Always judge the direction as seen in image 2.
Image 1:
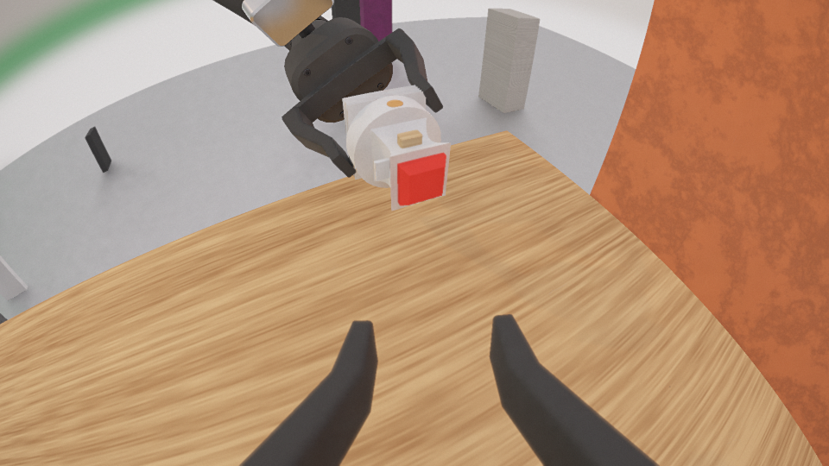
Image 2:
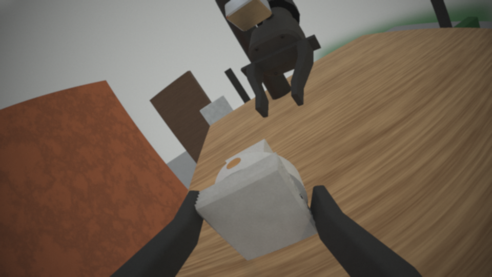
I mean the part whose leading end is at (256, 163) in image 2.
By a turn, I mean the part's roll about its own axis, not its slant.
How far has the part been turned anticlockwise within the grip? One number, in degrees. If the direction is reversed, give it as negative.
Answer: 29
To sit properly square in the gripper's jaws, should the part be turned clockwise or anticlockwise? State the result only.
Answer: clockwise
